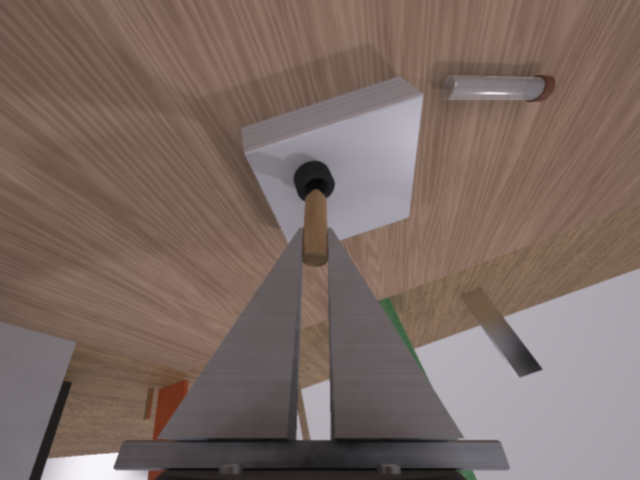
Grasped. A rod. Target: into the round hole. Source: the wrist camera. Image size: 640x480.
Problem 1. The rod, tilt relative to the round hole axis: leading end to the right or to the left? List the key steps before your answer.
Leading end at [316, 192]
30 mm back along its center line: [315, 234]
If it were straight, that would be at [331, 232]
The difference has a component of 16.0 px to the left
At about 2.15 px/mm, that's 16.0 / 2.15 = 7.4 mm
Its rear end leans asin(7.4 / 30) = 14° that way, so its leading end points to the right
=> right

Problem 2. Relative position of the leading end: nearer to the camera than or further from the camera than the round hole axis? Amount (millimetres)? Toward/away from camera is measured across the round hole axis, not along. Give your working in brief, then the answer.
Leading end at [316, 192], round hole at [316, 188]
Gap along the axis ≈ 0.7 mm
Pushed straight in, it lands at [315, 191]
Its miss has a component of 2.8 px further from the camera
Scale that way ≈ 1.44 px/mm
Offset = 2.8 / 1.44 = 1.9 mm
=> 1.9 mm further
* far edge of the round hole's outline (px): [319, 196]
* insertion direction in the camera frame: [-0.25, -0.74, 0.63]
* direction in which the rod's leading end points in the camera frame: [0.00, -0.77, 0.64]
